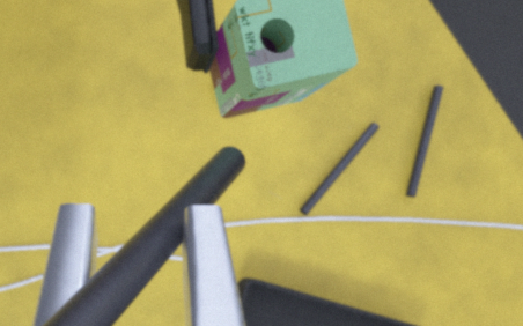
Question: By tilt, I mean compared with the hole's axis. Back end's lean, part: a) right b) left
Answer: b
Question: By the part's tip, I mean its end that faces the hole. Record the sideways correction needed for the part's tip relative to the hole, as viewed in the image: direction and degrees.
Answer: Left, 30.5°
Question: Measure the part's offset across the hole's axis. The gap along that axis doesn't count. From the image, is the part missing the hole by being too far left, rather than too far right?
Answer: Yes
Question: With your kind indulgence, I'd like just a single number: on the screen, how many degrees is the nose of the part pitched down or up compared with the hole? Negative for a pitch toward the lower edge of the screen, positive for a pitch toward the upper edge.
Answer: +26.5°
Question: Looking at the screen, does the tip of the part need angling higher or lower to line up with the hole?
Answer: Lower
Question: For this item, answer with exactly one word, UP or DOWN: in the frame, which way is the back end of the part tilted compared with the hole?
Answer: DOWN
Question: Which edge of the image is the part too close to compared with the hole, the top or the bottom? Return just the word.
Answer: bottom
